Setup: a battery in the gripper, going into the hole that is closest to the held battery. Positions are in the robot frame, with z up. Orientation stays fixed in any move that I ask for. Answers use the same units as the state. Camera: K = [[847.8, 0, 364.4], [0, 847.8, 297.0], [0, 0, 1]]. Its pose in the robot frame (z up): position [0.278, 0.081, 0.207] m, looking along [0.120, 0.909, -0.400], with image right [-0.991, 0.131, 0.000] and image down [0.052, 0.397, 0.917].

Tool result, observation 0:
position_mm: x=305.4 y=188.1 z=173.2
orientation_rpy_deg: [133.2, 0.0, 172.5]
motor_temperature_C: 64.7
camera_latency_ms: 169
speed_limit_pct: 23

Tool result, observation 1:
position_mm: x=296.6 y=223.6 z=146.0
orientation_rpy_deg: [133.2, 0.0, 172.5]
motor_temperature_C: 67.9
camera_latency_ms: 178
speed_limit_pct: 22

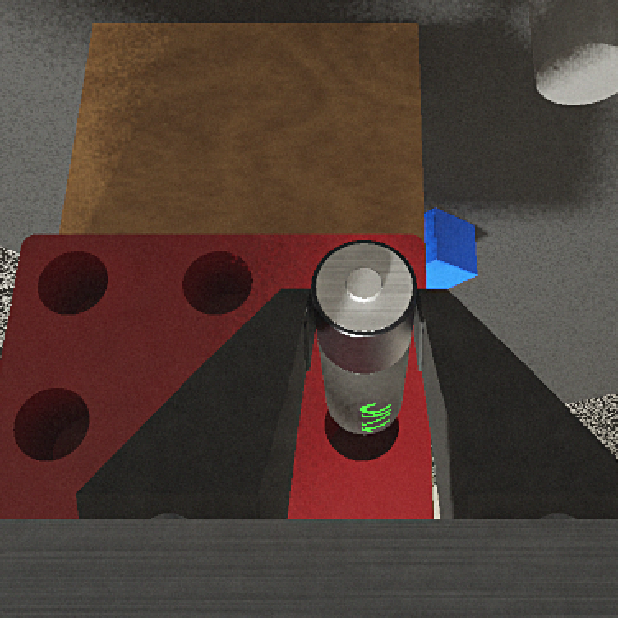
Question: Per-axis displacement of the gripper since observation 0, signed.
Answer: x=-8.8 y=35.5 z=-27.2
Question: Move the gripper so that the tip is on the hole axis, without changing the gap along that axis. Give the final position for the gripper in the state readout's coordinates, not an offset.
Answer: x=297.2 y=223.5 z=148.1
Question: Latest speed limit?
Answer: 22%
